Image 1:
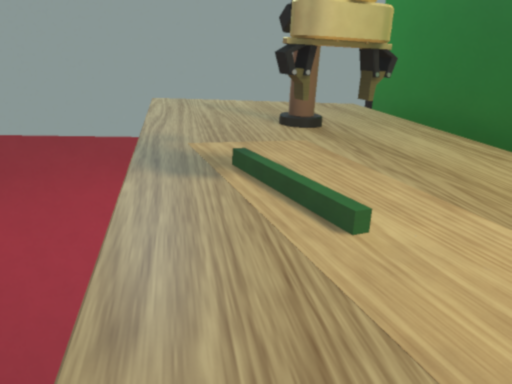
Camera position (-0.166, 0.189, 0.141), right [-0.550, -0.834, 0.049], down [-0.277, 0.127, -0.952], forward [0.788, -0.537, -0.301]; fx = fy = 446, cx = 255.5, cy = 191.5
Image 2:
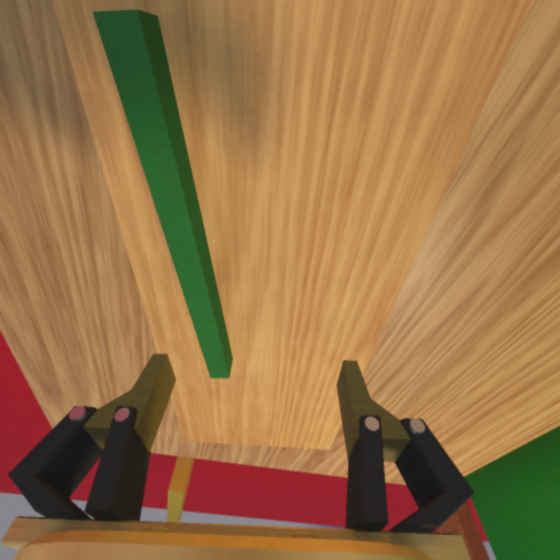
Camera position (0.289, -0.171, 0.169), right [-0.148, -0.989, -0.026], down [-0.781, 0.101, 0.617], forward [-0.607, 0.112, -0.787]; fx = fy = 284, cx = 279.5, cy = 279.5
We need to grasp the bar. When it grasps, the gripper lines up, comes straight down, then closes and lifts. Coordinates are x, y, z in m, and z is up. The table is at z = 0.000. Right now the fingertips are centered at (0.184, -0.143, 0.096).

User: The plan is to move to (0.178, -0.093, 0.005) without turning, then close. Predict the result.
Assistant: It's held firmly, and lifts cleanly.

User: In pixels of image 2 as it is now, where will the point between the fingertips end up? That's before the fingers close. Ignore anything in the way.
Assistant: (201, 269)

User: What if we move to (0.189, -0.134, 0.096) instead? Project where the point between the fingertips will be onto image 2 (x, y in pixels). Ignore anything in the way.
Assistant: (233, 365)

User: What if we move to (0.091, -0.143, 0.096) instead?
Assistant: (285, 456)

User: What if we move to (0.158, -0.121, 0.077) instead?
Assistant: (230, 369)

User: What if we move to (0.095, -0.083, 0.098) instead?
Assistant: (192, 460)
